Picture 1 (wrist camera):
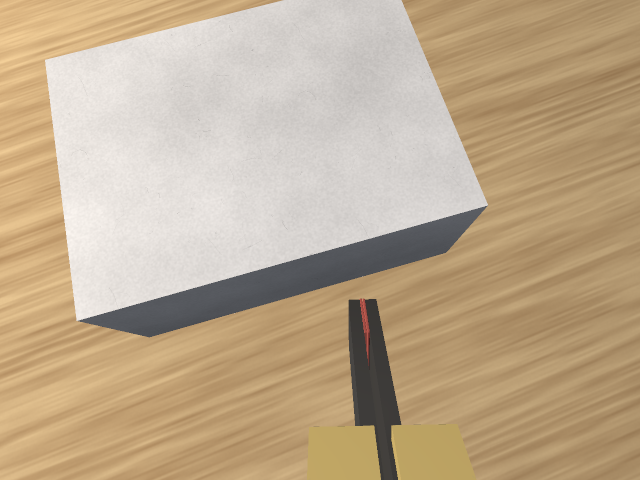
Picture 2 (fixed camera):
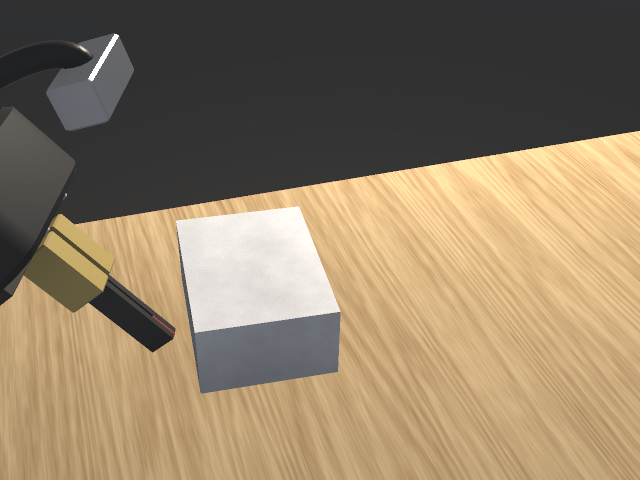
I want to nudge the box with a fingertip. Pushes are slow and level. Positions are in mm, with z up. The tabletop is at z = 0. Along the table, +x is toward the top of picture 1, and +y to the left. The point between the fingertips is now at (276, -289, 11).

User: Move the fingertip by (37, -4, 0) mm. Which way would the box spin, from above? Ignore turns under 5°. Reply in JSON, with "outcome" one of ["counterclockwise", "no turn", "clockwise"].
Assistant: {"outcome": "counterclockwise"}
